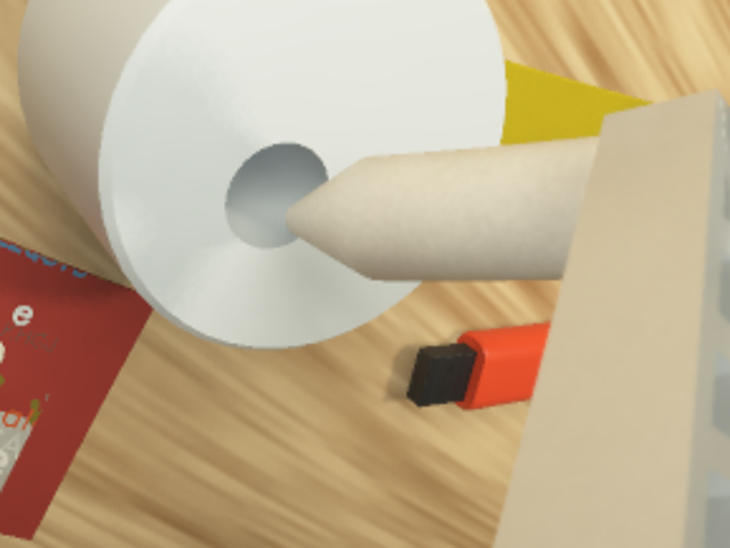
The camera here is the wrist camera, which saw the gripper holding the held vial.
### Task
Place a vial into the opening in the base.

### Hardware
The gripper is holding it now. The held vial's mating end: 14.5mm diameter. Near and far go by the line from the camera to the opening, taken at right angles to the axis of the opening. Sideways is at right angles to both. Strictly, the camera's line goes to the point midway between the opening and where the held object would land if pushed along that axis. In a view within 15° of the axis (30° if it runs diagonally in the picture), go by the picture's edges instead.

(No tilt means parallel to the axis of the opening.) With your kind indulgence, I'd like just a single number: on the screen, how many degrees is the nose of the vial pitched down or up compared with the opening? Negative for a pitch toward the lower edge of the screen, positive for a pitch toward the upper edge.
-29°
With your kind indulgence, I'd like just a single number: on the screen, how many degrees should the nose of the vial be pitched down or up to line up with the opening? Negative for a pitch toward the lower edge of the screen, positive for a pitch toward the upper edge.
+29°
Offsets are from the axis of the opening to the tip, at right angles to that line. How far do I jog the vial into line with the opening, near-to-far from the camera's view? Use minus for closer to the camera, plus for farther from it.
+1.4 mm
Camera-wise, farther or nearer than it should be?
Nearer
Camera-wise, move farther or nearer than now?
Farther
